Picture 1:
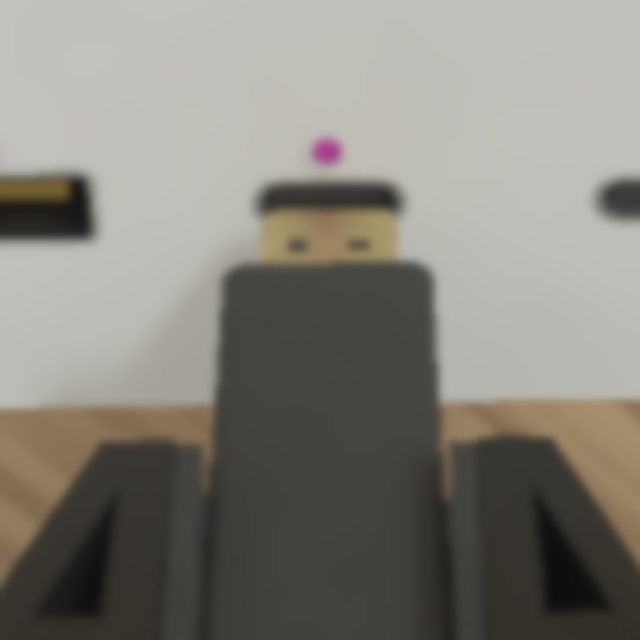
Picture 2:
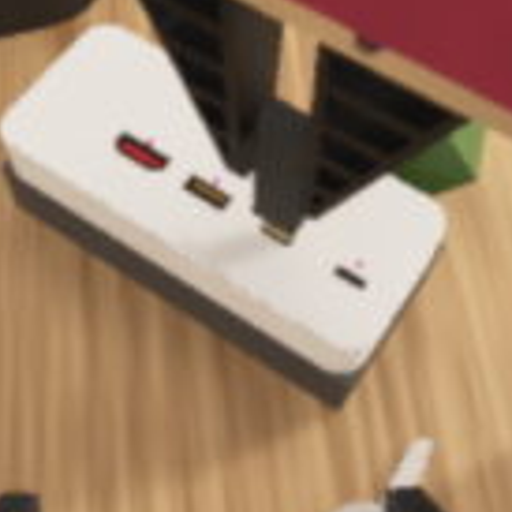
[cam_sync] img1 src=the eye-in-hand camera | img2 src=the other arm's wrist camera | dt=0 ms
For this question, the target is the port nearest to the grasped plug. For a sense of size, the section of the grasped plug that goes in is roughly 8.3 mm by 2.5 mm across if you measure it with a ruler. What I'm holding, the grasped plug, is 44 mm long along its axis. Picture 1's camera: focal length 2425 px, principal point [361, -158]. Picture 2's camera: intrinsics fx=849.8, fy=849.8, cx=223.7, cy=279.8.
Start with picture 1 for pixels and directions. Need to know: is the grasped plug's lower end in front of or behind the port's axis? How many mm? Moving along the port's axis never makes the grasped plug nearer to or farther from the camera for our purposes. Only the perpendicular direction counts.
0.0 mm
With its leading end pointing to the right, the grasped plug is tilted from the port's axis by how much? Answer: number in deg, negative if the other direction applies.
0
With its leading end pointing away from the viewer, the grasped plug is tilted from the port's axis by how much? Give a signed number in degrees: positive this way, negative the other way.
0
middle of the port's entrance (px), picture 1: [329, 203]
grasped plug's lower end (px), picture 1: [329, 224]
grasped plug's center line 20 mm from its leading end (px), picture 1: [328, 471]
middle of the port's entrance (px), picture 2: [276, 234]
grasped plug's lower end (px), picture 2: [277, 230]
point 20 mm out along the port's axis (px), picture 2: [281, 190]
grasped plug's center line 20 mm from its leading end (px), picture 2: [282, 186]
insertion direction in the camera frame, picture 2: [0.00, 0.44, 0.90]
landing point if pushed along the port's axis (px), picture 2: [277, 234]
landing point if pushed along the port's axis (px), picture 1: [329, 203]
